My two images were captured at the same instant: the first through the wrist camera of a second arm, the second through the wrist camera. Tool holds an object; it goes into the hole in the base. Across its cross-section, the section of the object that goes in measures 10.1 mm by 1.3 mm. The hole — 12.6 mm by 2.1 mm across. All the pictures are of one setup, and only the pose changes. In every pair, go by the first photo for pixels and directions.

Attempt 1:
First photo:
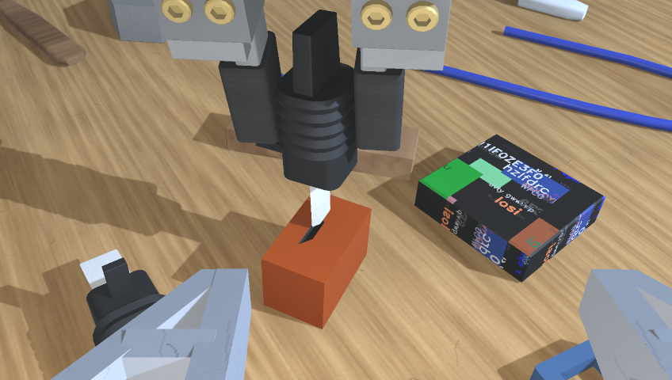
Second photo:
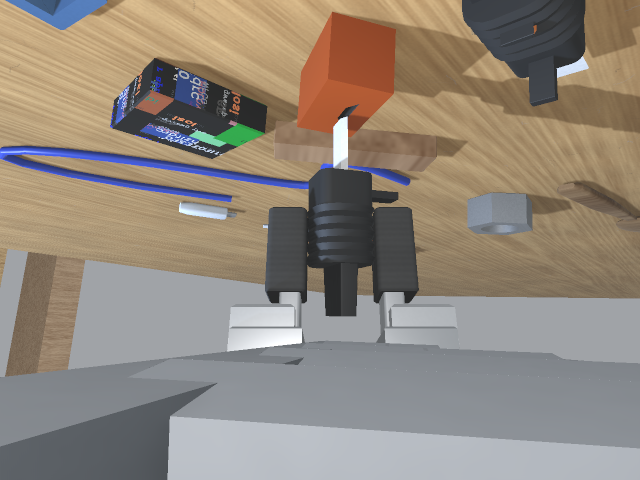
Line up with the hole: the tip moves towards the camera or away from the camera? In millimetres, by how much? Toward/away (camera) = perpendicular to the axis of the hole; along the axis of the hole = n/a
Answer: Towards, 4.3 mm

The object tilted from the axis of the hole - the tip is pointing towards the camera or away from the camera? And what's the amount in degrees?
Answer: Towards, 2 degrees

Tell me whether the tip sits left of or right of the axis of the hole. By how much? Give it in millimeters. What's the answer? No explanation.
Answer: Right, 2.2 mm
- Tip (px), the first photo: (322, 216)
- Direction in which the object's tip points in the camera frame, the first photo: [0.02, 0.77, 0.63]
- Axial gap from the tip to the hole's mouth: 0.7 mm

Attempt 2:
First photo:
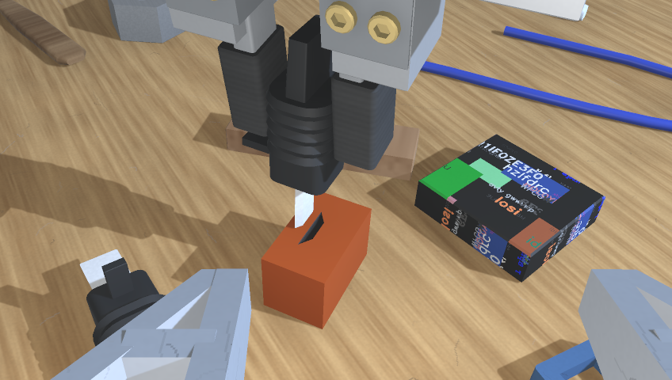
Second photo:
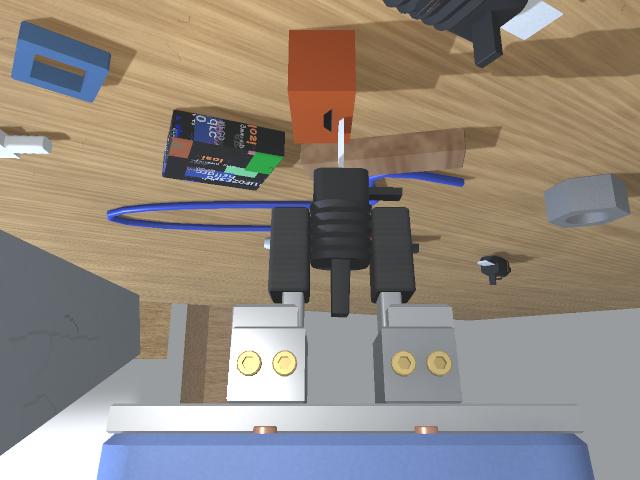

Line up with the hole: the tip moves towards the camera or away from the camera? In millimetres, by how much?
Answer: Towards, 4.2 mm

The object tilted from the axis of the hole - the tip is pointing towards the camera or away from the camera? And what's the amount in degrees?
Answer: 0 degrees

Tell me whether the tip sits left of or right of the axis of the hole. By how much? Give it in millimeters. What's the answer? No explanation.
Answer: Left, 2.3 mm
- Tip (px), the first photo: (305, 217)
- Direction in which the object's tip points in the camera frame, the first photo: [-0.05, 0.75, 0.66]
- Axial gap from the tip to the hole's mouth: 0.2 mm
